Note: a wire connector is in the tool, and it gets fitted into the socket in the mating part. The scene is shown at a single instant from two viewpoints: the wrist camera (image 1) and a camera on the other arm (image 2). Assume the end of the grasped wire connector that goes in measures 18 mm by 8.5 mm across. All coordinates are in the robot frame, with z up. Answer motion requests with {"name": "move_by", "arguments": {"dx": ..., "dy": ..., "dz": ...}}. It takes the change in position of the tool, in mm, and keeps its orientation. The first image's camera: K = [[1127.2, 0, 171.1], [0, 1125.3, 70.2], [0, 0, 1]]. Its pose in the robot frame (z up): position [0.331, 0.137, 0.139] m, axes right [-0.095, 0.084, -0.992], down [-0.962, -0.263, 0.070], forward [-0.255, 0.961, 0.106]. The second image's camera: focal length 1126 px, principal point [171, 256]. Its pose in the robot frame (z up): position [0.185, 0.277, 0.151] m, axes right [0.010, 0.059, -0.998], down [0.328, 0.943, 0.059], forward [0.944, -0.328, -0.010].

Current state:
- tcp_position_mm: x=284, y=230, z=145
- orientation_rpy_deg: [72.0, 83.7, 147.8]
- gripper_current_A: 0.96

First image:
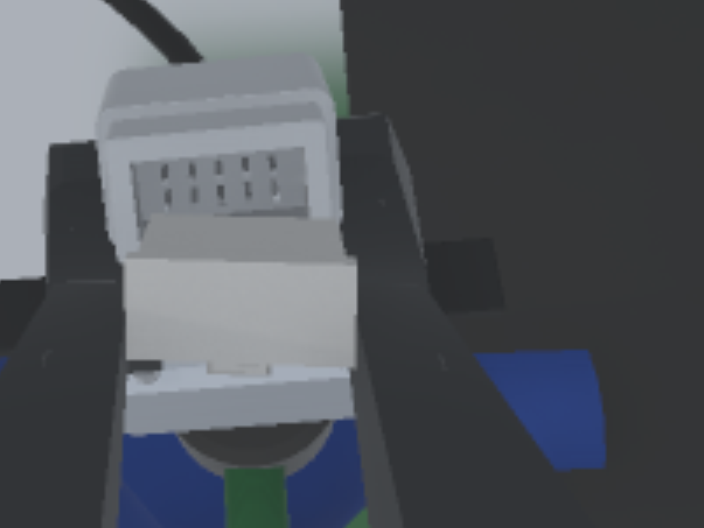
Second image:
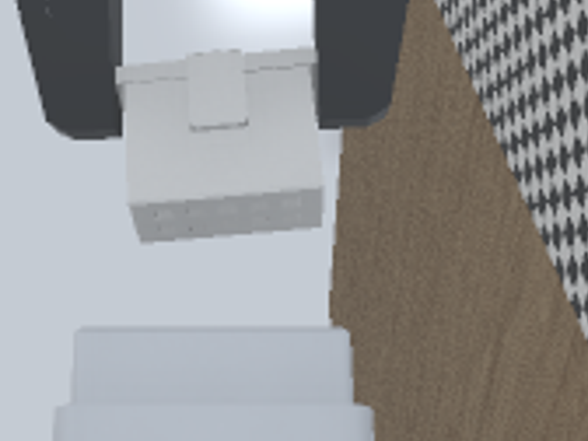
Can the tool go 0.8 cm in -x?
{"name": "move_by", "arguments": {"dx": -8, "dy": 0, "dz": 0}}
